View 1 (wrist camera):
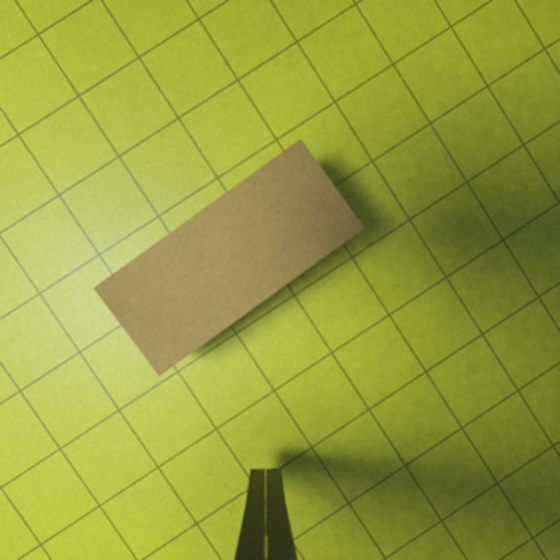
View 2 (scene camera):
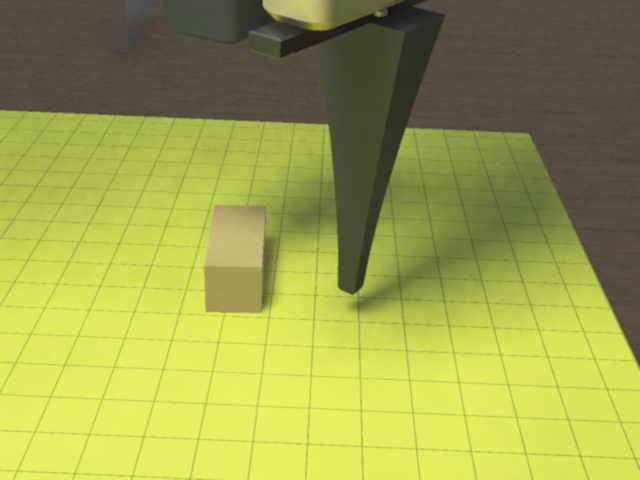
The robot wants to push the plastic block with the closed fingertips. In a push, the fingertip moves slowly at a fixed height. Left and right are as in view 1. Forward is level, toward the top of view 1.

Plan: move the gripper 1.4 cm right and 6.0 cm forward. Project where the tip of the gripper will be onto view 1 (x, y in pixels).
[325, 231]

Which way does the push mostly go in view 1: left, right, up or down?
up

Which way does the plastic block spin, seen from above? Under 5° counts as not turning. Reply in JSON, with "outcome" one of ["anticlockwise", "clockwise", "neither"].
{"outcome": "anticlockwise"}
